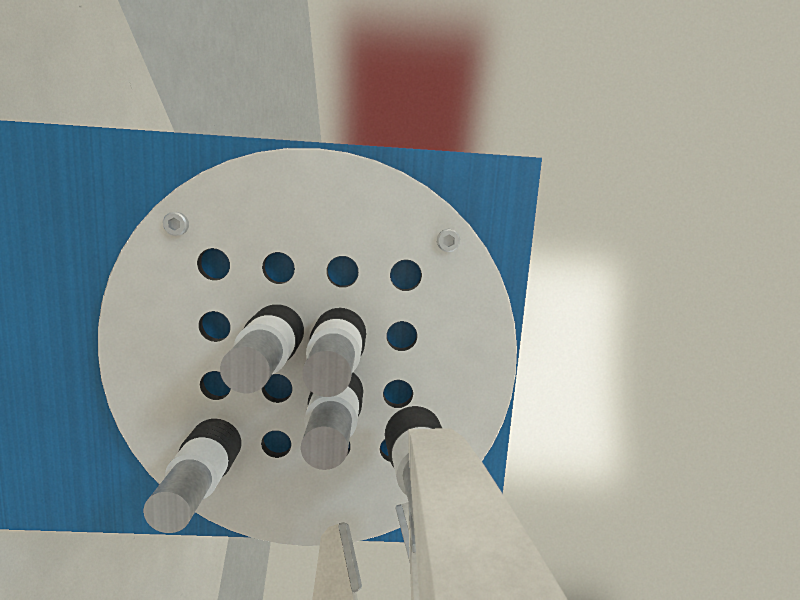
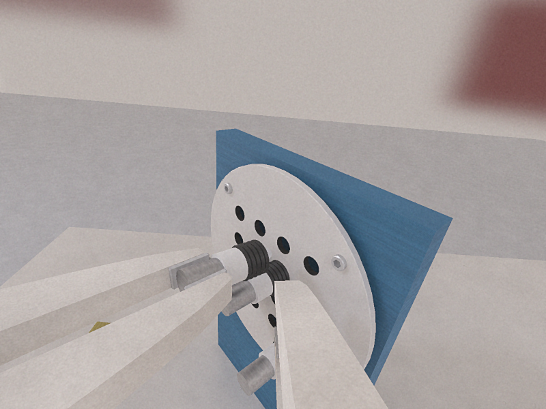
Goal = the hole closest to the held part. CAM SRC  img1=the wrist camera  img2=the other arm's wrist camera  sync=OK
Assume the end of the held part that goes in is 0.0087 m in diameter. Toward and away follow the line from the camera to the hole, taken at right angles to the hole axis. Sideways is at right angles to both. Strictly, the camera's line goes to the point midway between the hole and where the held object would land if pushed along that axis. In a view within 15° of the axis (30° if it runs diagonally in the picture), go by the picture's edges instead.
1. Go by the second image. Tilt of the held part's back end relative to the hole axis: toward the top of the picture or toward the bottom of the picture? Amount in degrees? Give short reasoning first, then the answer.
Tip at [268, 252]
30 mm back along its center line: [213, 273]
If it were straight, that would be at [212, 278]
The difference has a component of 4.8 px toward the top of the picture
At about 2.49 px/mm, that's 4.8 / 2.49 = 1.9 mm
Its back end leans asin(1.9 / 30) = 4° that way, so its tip points toward the bottom of the picture
Final answer: up, 4 degrees
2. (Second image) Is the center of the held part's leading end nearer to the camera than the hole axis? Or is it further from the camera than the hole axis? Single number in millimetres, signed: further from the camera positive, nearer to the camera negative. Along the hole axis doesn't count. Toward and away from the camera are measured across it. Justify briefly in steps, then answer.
The second image: tip at [268, 252], hole at [283, 245]
The first image: tip at [409, 421], hole at [398, 394]
Let g be the gap along the axis, d the offset away from the second image's camera, and s the offset downward in the second image
s ≈ 0.2 mm
In the second image it looks 7.6 mm out along the axis: 0.8 g + 0.6 d = 7.6
In the first image it looks 8.3 mm out along the axis: 0.39 g - 0.71 d + 0.59 s = 8.3
Solving: g = 12.8 mm, d = -4.5 mm
Final answer: -4.5
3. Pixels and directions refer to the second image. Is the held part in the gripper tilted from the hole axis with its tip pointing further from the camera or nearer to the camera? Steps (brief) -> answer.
If it were straight, the held part would be seen about 57° from end-on
It's seen about 53° from end-on
Its back end leans 57 - 53 = 4° nearer to the camera, so its tip points further from the camera
Final answer: further
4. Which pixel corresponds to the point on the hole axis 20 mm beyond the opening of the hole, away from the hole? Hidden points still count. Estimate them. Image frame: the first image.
[400, 422]
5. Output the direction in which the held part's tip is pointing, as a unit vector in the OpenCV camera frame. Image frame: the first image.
[-0.13, -0.21, 0.97]
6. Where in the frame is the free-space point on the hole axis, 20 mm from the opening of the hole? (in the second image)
[252, 259]
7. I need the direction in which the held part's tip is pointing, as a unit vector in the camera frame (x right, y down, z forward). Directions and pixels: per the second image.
[0.75, -0.18, 0.64]
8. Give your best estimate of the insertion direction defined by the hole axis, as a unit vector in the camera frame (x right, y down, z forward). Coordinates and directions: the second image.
[0.76, -0.26, 0.60]
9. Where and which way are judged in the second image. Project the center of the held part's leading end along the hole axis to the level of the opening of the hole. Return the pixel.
[288, 243]
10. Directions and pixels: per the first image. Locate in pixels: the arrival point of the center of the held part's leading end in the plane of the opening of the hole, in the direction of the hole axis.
[407, 403]
